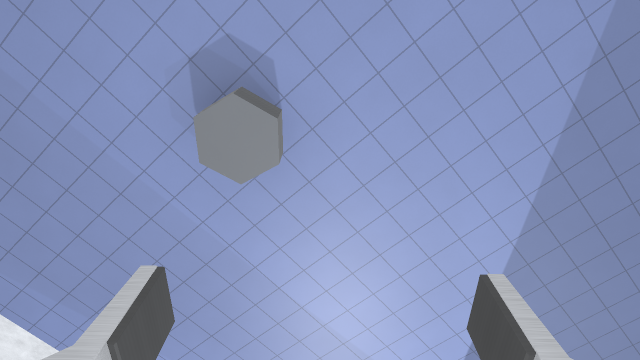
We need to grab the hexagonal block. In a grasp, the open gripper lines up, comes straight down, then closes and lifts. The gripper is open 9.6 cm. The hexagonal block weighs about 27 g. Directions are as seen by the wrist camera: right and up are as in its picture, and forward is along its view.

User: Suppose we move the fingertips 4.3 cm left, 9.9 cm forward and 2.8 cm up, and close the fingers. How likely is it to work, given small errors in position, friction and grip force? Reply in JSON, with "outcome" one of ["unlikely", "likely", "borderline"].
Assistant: {"outcome": "unlikely"}
